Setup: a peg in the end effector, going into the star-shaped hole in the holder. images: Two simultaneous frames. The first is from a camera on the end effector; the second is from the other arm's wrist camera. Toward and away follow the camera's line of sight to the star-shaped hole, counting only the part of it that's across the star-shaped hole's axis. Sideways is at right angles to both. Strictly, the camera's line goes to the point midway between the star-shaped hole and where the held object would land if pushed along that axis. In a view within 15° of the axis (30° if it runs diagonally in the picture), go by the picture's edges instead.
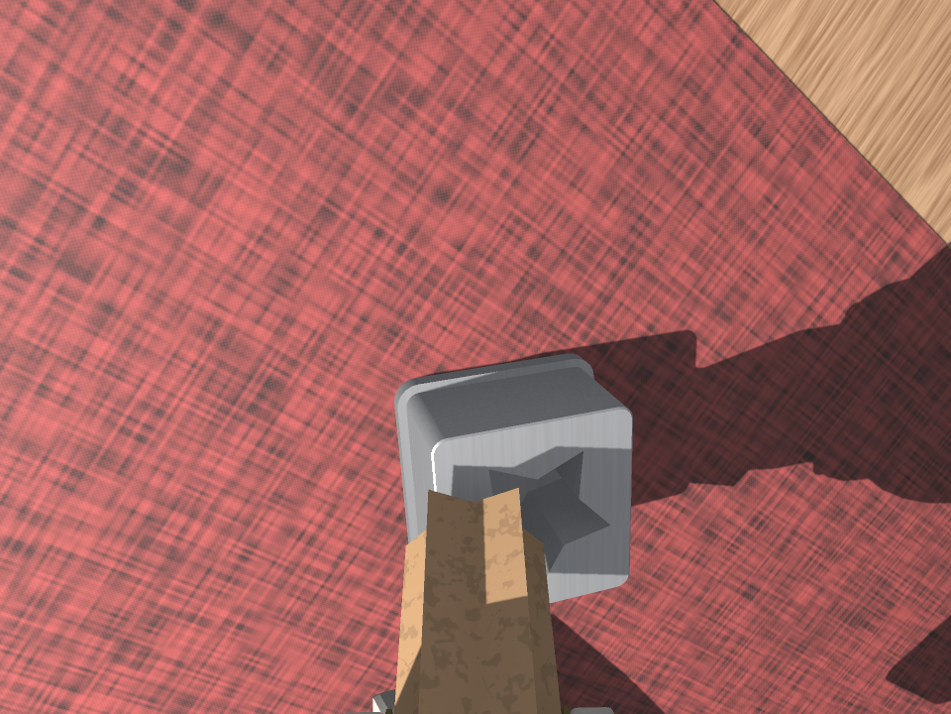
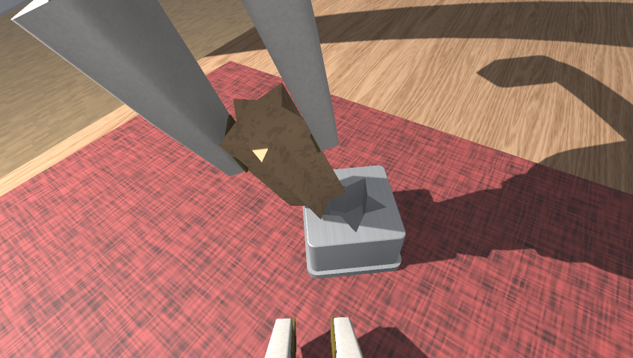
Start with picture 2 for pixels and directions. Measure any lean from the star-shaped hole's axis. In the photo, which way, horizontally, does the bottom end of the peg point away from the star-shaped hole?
Right

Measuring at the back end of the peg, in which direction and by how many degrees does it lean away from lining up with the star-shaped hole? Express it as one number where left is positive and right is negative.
+14°

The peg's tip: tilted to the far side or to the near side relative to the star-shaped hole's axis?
Far side

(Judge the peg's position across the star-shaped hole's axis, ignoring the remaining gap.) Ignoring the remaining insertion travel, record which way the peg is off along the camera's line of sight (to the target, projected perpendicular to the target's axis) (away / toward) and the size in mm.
Away, 2.5 mm

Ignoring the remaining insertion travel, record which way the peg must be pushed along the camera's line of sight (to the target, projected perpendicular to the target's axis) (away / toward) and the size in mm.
Toward, 2.5 mm

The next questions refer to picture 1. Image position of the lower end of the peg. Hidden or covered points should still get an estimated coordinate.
(474, 529)

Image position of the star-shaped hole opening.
(538, 519)

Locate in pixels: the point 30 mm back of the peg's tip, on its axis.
(476, 668)

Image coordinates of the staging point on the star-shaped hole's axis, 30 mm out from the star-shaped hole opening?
(598, 607)

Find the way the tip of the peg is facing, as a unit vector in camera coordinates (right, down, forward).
[-0.02, -0.61, 0.80]

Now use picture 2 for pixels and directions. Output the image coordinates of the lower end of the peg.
(316, 190)

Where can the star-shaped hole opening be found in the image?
(349, 201)

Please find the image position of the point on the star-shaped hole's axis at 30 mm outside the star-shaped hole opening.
(352, 156)

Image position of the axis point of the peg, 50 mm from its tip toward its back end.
(273, 138)

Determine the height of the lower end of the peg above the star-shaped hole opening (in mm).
5.2 mm

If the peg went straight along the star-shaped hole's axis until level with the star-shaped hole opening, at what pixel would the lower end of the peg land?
(317, 197)

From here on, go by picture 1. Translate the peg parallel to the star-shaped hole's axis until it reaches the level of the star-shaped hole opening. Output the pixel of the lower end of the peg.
(467, 516)
